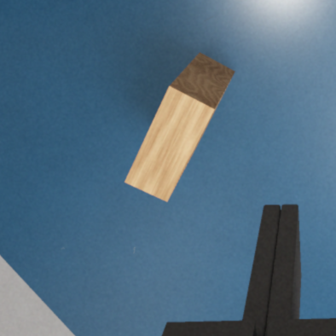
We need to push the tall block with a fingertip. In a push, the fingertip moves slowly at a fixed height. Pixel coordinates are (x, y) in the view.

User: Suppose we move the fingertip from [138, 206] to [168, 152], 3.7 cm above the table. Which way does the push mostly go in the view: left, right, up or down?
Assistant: up

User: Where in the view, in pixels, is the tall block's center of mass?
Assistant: [184, 122]

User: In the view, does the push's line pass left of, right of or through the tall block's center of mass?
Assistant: Through it

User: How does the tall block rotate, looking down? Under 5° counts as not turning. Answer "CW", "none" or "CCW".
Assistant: none
